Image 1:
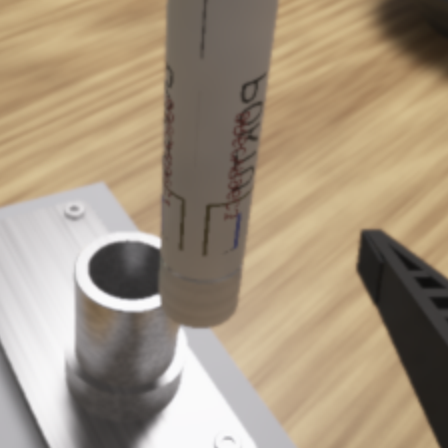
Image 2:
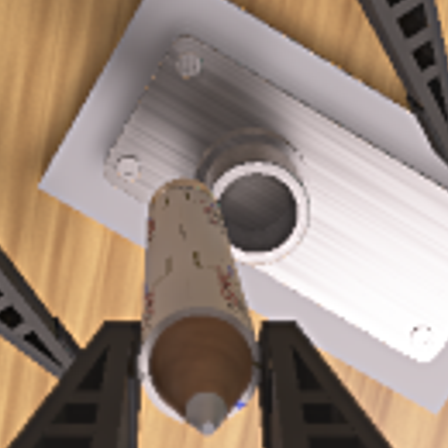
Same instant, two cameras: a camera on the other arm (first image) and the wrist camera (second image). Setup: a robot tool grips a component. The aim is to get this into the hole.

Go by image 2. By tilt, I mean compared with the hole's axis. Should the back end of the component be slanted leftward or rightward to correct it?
It should be slanted leftward.
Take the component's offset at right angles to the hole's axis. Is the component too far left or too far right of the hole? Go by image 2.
left
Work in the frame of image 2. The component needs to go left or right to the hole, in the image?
Right
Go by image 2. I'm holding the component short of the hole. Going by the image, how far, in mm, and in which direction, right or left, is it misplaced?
15 mm, left
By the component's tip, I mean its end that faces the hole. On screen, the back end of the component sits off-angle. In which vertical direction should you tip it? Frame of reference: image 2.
Down
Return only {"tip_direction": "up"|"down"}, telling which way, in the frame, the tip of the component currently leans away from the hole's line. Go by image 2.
{"tip_direction": "down"}
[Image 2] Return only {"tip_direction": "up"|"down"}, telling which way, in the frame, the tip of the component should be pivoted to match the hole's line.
{"tip_direction": "up"}
